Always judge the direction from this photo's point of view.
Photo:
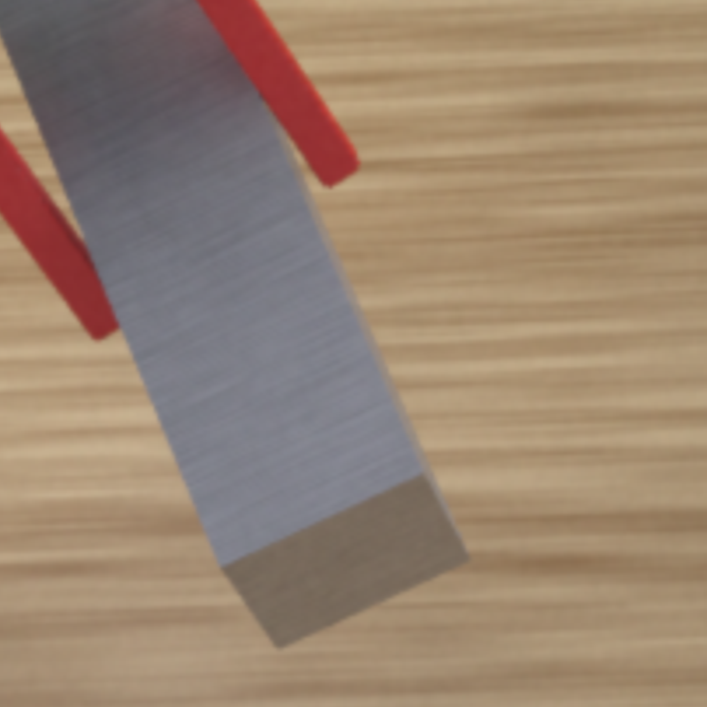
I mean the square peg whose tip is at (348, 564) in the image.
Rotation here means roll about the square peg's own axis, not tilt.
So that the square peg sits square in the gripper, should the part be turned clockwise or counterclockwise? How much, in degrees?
Counterclockwise, 7 deg
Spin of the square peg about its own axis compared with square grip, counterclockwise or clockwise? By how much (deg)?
Clockwise, 7 deg
